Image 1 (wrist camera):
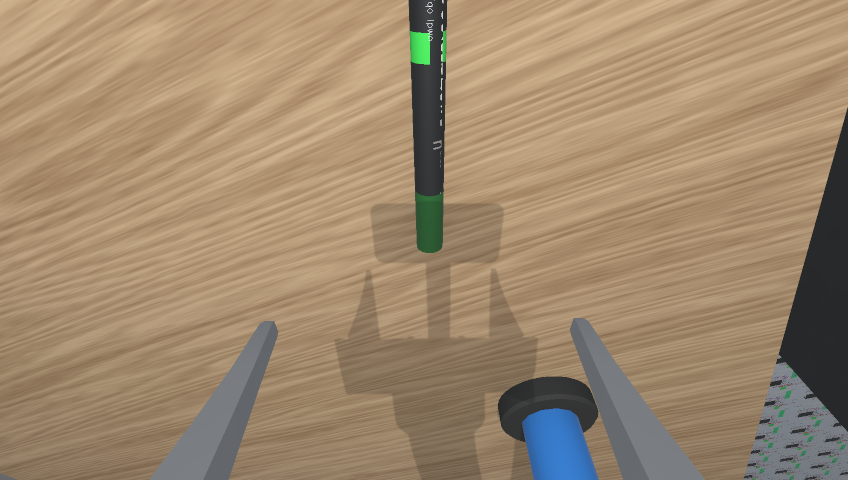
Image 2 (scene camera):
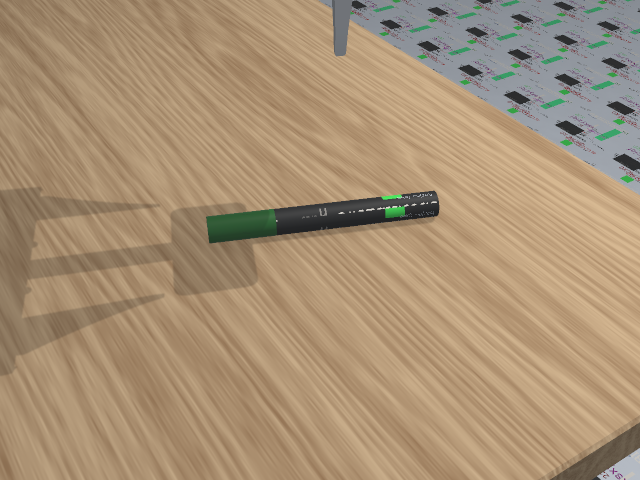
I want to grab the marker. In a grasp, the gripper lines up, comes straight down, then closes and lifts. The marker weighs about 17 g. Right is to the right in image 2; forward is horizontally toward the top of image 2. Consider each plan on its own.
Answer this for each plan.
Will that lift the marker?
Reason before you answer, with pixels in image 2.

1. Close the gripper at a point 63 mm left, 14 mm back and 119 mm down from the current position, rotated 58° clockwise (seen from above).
Open fingertips: (165, 250) and (265, 198)
Their height above the table: 11 mm
Way in: clear.
The fingers overlap it by 6 mm from their tips.
They meet a corner or a slope.
That's too steep for friction to hold.
Answer: No.

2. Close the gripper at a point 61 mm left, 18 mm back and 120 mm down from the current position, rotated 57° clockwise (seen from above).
Open fingertips: (168, 257) and (269, 204)
Their height above the table: 9 mm
Way in: clear.
The fingers overlap it by 7 mm from their tips.
They meet a corner or a slope.
That's too steep for friction to hold.
Answer: No.
